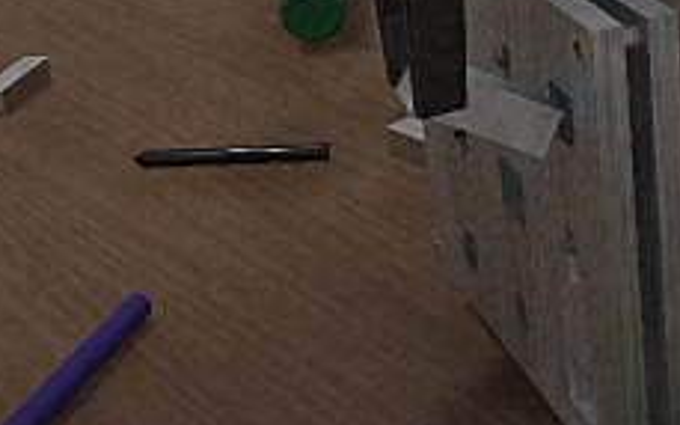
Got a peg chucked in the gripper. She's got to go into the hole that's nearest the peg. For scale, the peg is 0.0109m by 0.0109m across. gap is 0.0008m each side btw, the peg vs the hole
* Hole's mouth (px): [561, 115]
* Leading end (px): [545, 126]
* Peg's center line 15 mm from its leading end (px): [487, 105]
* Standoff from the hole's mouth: 3.1 mm
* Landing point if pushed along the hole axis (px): [558, 122]
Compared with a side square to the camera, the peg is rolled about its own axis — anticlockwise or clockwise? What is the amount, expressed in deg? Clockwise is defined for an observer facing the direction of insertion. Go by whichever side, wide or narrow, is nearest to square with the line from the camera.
Can't tell exactly from this view: probably between 36° clockwise and 8° clockwise. I'd look again from closer, or from another side.
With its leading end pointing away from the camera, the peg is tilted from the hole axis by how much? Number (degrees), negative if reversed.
12
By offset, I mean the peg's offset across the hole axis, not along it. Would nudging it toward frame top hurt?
No
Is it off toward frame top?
No
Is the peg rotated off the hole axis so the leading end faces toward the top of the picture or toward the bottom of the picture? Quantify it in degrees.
Down, 29°
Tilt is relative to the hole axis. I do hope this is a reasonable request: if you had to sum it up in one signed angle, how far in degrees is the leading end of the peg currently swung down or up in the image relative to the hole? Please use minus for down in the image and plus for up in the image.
-29°
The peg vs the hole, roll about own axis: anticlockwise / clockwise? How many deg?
Hard to tell from this view: somewhere between 21° clockwise and 7° anticlockwise. I'd look again from closer, or from another side.
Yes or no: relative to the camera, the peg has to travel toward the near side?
Yes
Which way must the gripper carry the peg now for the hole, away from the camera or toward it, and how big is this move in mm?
Toward the camera, 2.8 mm.
